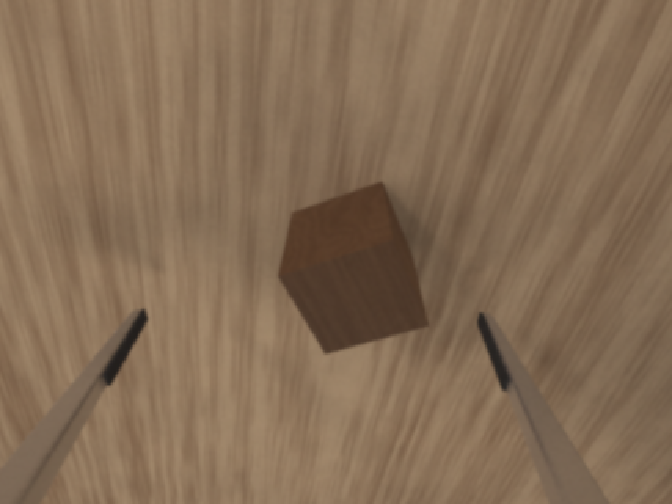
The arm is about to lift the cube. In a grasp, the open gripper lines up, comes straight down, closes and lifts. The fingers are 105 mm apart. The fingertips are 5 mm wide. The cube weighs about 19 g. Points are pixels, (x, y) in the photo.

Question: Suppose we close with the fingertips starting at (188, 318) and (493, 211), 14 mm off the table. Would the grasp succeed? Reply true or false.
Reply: true
